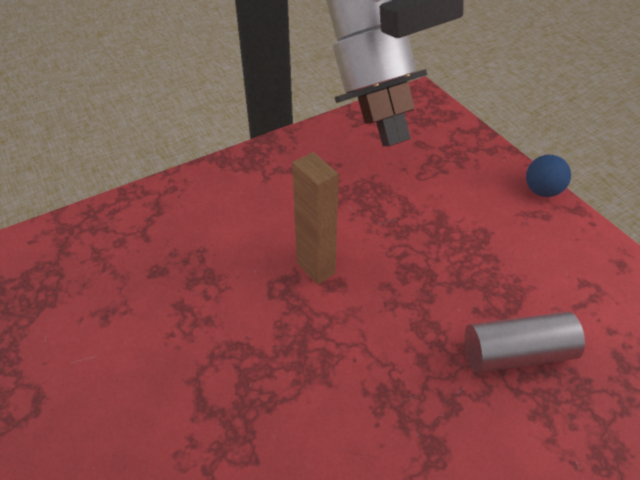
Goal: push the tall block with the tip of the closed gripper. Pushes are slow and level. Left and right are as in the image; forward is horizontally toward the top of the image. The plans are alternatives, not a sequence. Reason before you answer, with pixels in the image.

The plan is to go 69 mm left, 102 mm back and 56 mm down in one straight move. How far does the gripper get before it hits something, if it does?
Path of the gripper's tip: (396, 143) to (327, 258)
Height above the table: 50 mm to -6 mm
After 111 mm, a finger hits the table at (326, 240).
Answer: About 111 mm

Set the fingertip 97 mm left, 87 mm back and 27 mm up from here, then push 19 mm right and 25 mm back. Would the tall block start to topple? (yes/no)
Center of mass: (315, 222)
Path: (295, 183) to (317, 204)
The push is 76 mm up, and the edge of the base is 17 mm past the center of mass.
Tipping takes table friction over about 0.2, and most tables have more.
Answer: yes

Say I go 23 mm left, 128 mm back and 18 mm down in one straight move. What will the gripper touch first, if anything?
Path of the gripper's tip: (396, 143) to (380, 253)
Height above the table: 50 mm to 31 mm
After 112 mm, the body of the gripper hits the tall block at (318, 194).
Answer: The tall block

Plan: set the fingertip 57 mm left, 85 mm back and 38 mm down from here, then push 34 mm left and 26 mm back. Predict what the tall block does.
Center of mass: (315, 222)
Path: (340, 232) to (303, 253)
Looking along the push, its line passes 13 mm right of the center of mass.
Pushing on the right turns it counterclockwise.
Answer: It slides, and turns counterclockwise by about 60° (seen from above).
